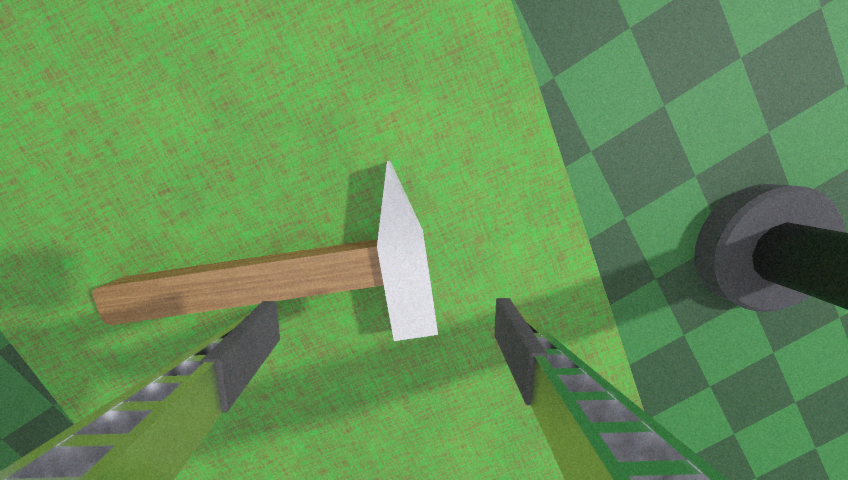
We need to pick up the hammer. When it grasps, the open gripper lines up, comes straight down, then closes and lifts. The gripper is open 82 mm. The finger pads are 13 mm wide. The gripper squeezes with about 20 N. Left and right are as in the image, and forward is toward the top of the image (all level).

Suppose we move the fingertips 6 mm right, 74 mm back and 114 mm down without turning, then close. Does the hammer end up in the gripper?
No.

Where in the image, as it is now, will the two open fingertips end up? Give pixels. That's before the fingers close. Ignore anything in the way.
(353, 343) and (464, 341)
